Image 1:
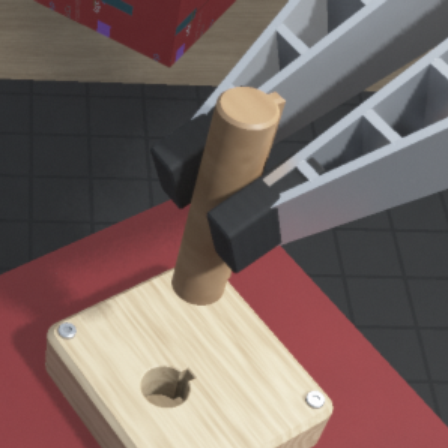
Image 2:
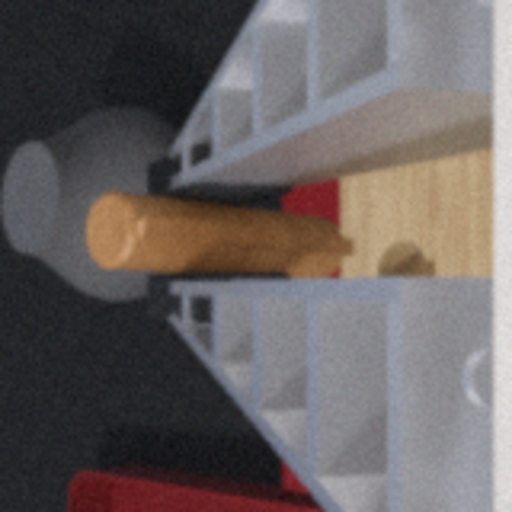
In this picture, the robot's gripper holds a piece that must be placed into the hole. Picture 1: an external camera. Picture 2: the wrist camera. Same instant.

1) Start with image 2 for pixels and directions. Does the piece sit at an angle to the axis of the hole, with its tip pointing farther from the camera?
yes
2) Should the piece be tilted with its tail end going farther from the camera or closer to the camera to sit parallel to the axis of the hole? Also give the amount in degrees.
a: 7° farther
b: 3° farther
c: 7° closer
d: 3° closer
b
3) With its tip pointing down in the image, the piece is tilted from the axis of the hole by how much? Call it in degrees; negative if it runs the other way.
1
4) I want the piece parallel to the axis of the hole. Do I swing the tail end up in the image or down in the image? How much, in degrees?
1° down
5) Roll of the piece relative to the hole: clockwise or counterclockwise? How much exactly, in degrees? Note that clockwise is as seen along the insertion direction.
1° clockwise
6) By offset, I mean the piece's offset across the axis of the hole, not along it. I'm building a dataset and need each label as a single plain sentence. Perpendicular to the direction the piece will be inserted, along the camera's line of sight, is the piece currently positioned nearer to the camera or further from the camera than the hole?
It is positioned nearer to the camera.
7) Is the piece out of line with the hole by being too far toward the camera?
Yes
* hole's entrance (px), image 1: (165, 386)
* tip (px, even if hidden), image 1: (197, 287)
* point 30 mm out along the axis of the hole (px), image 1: (179, 322)
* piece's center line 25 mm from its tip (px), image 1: (216, 217)
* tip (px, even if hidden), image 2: (319, 248)
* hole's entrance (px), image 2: (400, 269)
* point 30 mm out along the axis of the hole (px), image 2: (317, 266)
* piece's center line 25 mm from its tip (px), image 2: (239, 241)
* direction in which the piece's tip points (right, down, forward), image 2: [0.81, 0.03, 0.59]
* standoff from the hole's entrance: 37.0 mm
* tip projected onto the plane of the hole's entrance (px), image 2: (424, 254)
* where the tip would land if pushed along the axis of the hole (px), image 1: (177, 367)
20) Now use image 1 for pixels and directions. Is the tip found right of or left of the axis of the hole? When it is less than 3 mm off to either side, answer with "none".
none
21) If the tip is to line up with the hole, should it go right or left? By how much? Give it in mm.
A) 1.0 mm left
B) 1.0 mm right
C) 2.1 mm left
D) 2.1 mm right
C
